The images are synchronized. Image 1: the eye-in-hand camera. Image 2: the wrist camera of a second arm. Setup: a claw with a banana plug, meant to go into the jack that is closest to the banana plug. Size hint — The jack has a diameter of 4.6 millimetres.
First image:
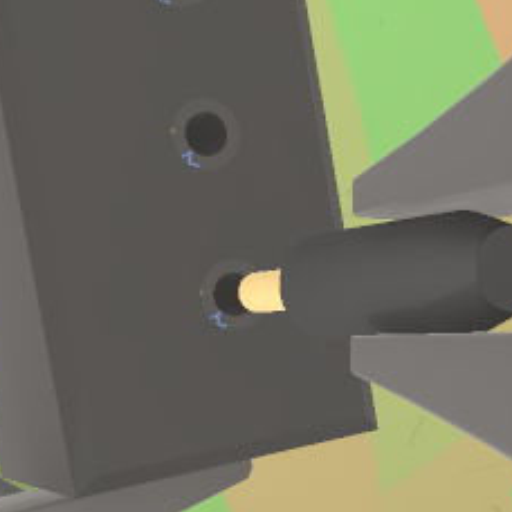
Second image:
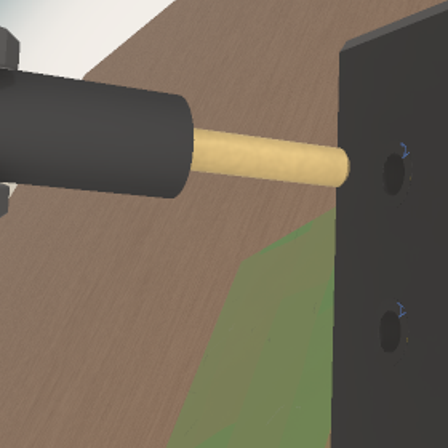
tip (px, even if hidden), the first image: x=255, y=292
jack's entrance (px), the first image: x=234, y=294
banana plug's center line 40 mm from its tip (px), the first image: x=443, y=275
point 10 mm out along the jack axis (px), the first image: x=270, y=291
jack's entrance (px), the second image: x=393, y=174
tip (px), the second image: x=343, y=168
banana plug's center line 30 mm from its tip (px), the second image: x=41, y=130
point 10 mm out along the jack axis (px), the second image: x=309, y=163
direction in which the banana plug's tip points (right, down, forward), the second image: [0.80, 0.01, 0.60]
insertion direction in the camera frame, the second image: [0.80, 0.02, 0.60]
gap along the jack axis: 6.1 mm
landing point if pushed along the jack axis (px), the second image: x=394, y=174
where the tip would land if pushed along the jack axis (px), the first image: x=233, y=294
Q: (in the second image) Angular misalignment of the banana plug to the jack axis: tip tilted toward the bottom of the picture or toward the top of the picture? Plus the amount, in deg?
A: 0°
